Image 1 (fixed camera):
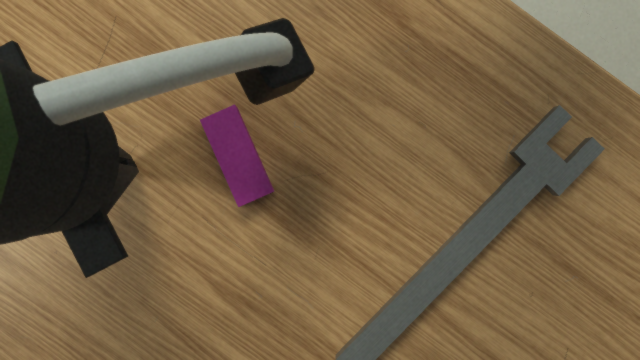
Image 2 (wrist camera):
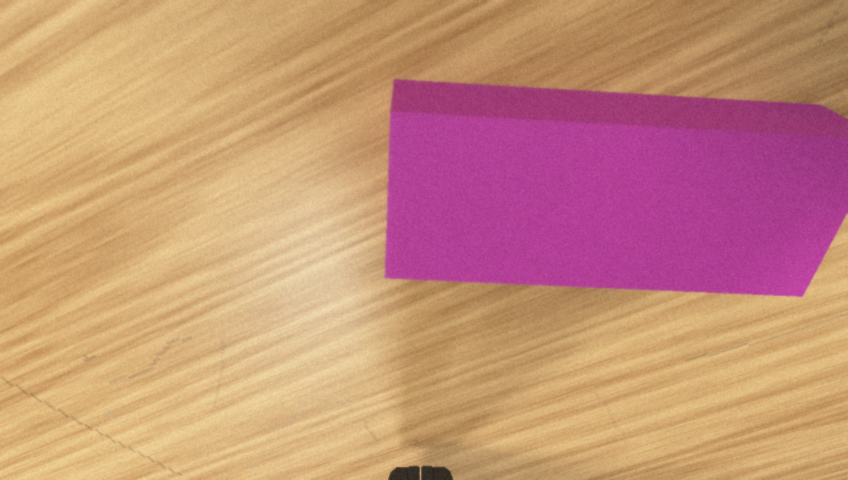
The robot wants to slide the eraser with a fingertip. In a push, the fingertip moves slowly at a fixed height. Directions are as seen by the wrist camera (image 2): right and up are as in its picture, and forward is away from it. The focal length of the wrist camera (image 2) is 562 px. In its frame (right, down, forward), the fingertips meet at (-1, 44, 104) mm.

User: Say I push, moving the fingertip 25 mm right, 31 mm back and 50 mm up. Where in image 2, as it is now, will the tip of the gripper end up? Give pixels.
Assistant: (611, 195)

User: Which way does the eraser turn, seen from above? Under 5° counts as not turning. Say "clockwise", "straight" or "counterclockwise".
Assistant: straight
